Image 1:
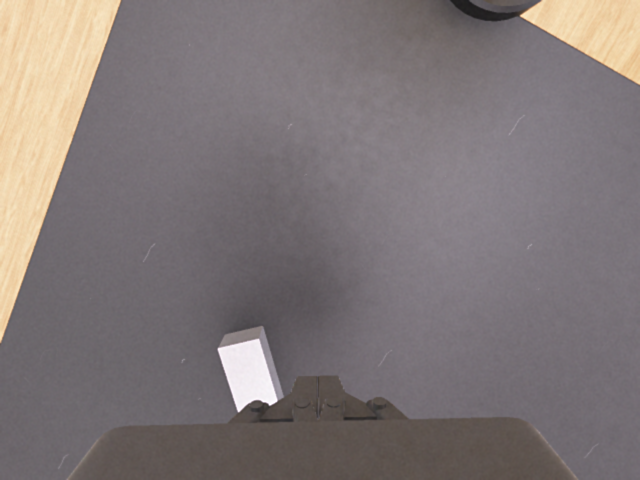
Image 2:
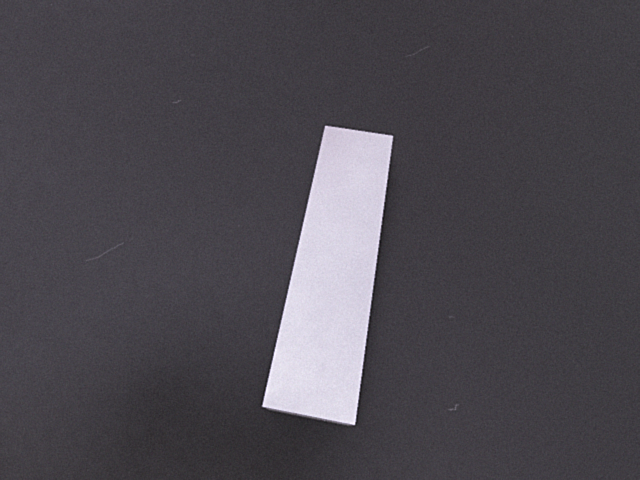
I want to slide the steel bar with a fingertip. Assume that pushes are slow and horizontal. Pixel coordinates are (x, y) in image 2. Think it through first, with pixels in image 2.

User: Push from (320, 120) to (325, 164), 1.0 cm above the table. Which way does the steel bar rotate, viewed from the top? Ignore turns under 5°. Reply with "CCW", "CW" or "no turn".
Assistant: Center of mass: (336, 261)
The line of the push goes through the center of mass.
That leaves almost no lever to turn it.
Answer: no turn
